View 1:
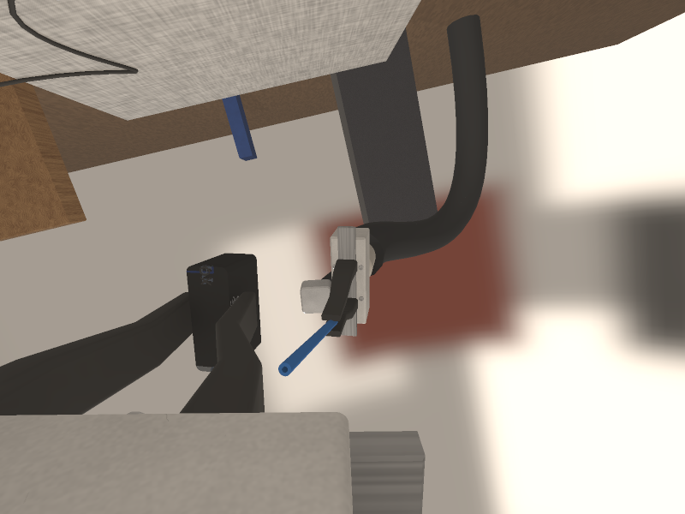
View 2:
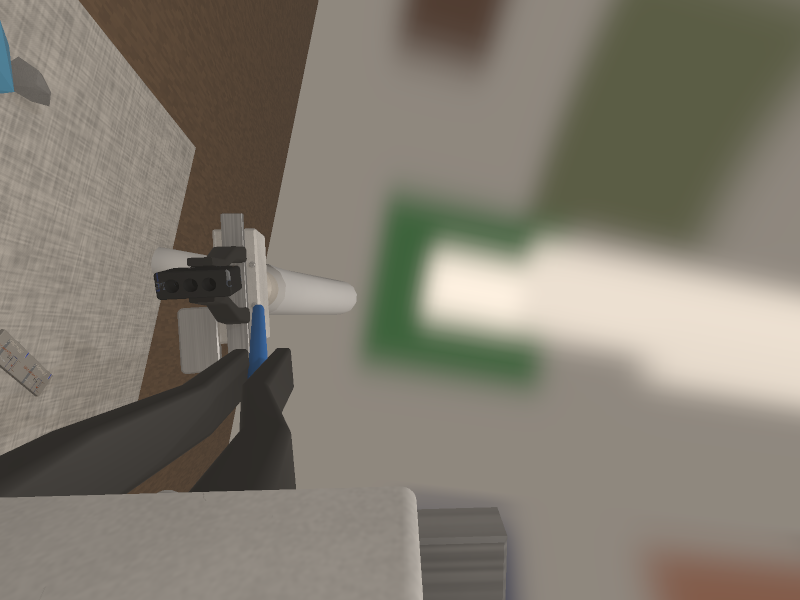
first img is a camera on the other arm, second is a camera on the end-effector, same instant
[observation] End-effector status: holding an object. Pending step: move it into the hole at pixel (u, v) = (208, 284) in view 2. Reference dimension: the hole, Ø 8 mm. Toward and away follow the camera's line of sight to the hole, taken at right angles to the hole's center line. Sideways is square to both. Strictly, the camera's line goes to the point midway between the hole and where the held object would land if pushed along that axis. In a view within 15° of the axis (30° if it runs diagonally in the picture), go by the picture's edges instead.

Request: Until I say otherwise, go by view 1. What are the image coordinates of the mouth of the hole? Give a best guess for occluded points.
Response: (244, 318)

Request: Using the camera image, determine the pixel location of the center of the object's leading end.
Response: (284, 369)

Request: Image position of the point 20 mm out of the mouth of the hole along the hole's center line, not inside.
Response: (262, 303)

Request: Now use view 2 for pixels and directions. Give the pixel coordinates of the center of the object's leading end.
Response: (258, 309)

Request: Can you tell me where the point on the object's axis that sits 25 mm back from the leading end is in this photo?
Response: (258, 319)

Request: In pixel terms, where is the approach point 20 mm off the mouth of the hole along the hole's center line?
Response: (196, 290)

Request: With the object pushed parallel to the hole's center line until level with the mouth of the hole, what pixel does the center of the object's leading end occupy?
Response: (260, 307)

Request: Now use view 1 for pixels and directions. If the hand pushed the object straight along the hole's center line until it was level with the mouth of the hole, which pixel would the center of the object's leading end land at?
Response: (279, 378)

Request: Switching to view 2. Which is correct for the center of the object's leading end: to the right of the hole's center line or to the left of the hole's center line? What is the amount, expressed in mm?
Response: 28.1 mm right

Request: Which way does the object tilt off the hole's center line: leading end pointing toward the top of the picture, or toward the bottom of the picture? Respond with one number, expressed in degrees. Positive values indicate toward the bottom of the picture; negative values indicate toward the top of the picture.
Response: 0

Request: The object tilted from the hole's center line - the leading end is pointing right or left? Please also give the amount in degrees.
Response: 11° left

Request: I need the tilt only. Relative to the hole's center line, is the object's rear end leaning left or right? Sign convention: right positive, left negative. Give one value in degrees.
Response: 11

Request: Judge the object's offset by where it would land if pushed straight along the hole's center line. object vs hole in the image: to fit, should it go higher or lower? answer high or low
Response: high

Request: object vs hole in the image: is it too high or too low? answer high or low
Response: low

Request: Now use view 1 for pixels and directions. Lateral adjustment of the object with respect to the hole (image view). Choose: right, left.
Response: Left

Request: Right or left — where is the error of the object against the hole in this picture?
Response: Right

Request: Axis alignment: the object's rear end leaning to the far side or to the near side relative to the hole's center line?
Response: far side

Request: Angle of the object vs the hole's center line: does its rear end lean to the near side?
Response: no

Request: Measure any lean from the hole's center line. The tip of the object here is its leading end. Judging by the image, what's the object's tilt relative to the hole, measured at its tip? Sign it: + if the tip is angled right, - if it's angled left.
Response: -7°
